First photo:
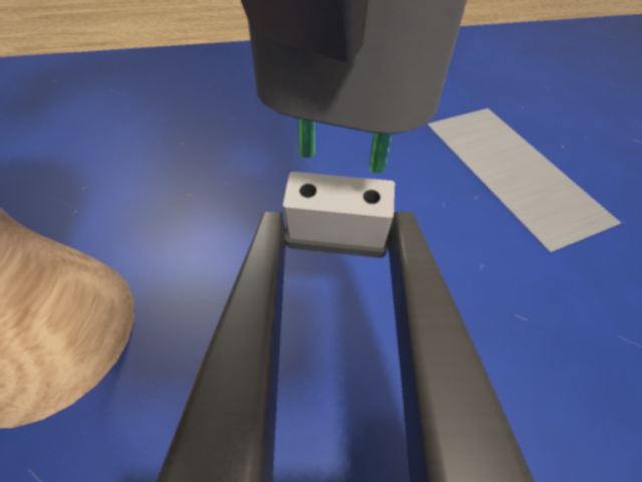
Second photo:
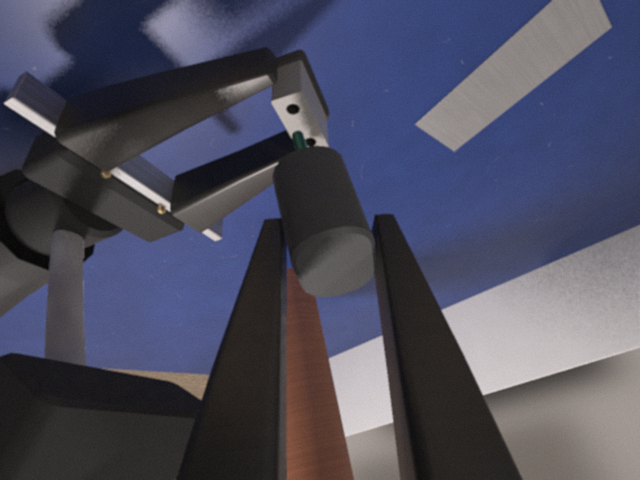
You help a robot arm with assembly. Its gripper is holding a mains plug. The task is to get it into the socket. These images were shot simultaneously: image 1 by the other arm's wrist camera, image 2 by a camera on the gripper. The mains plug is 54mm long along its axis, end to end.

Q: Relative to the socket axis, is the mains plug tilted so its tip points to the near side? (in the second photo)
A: no
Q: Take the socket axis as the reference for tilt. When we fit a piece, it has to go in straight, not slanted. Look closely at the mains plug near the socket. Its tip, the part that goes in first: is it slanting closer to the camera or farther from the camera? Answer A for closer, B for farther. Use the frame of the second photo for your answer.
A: B
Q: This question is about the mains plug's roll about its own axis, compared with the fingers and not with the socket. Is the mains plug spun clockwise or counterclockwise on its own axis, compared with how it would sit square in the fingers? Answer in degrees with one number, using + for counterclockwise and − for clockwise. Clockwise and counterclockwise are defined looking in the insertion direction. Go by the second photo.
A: 9
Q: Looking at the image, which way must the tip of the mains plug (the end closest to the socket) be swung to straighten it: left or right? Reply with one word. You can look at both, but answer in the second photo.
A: right
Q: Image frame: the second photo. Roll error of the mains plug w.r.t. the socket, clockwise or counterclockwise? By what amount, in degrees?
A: clockwise, 11°
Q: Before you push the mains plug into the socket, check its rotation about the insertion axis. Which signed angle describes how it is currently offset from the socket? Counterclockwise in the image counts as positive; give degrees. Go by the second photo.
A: -11°
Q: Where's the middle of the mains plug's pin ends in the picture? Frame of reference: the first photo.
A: x=341, y=161
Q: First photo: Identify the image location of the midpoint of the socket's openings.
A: x=339, y=193
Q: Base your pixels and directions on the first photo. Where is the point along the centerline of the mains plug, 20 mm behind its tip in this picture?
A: x=346, y=89
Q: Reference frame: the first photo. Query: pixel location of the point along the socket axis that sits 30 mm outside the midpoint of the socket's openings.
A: x=344, y=117
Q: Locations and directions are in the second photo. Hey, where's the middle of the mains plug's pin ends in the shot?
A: x=302, y=152
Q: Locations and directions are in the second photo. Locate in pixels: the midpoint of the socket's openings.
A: x=302, y=126
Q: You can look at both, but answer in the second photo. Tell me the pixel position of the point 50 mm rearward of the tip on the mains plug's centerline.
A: x=334, y=258
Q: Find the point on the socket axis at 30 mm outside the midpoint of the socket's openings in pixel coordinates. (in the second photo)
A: x=303, y=183
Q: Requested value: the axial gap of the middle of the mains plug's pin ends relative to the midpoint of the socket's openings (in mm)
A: 15 mm
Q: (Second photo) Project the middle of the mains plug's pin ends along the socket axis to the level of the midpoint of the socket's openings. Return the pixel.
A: x=301, y=126
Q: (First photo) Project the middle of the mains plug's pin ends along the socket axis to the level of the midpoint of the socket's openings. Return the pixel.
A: x=339, y=194
